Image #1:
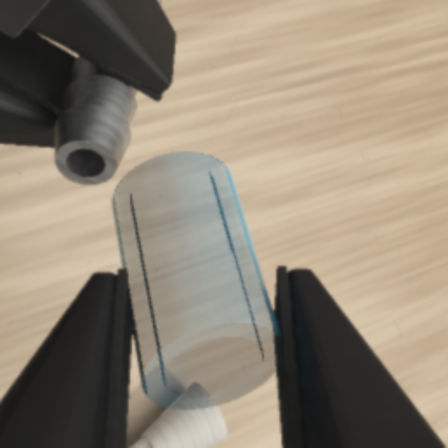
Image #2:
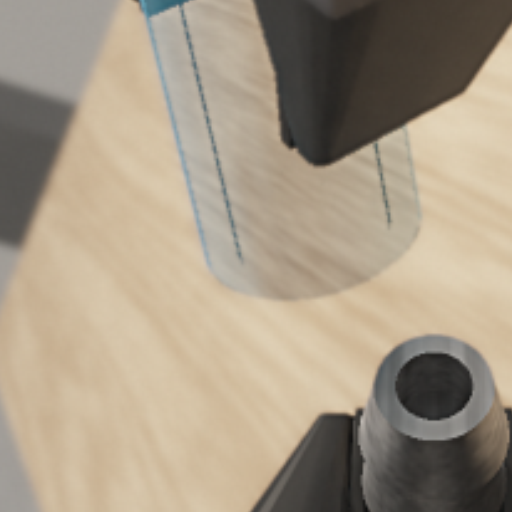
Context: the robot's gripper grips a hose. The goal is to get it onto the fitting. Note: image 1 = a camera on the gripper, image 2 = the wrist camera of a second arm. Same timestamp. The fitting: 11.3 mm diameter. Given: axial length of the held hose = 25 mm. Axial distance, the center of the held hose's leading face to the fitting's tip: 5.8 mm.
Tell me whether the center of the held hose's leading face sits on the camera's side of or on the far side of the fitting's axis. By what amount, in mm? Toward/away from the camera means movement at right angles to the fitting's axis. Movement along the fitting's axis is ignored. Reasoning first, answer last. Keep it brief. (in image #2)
Image #2: leading end at (314, 232), fitting at (434, 385)
Image #1: leading end at (172, 192), fitting at (85, 163)
Let g be the gap along the axis, d the offset away from image #2's camera, and s the offset to the right in image #2
s ≈ -8.3 mm
In image #2 it looks 10.9 mm out along the axis: 0.55 g + 0.83 d + 0.06 s = 10.9
In image #1 it looks 12.3 mm across the axis (right is positive): 0.93 d - 0.36 s = 12.3
Solving: g = 5.6 mm, d = 10.0 mm
Answer: 10.0 mm to the far side
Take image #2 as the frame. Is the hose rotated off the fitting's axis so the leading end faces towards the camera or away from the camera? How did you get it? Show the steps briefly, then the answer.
If it were straight, the hose would be seen about 40° from end-on
It's seen about 55° from end-on
Its tail end leans 55 - 40 = 15° away from the camera, so its leading end points towards the camera
Answer: towards
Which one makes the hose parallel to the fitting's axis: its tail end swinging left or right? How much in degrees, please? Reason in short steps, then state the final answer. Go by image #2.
Leading end at (314, 232)
10 mm back along its center line: (290, 118)
If it were straight, that would be at (306, 139)
The difference has a component of 16.3 px left
At about 14.09 px/mm, that's 16.3 / 14.09 = 1.2 mm
Its tail end leans asin(1.2 / 10) = 7° that way, so its leading end points right
Answer: 7 deg right
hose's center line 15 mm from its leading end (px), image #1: (195, 289)
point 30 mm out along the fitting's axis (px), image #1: (39, 357)
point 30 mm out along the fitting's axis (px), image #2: (434, 86)
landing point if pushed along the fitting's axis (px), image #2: (318, 280)
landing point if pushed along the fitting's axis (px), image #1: (176, 161)
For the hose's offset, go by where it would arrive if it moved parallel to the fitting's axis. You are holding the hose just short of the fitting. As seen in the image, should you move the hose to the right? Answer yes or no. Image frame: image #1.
No
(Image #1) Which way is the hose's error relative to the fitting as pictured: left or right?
Right
